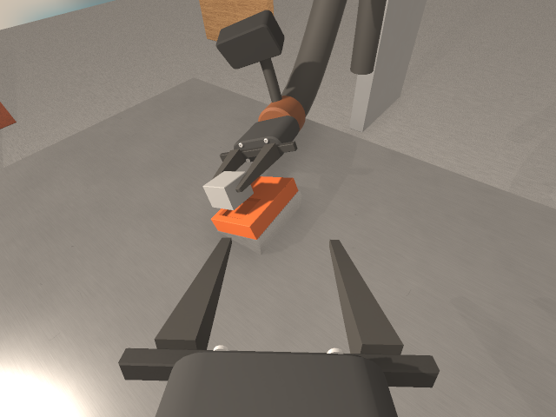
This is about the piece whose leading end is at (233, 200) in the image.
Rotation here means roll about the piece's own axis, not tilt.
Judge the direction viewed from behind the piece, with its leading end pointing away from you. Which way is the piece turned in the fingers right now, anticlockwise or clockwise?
Clockwise
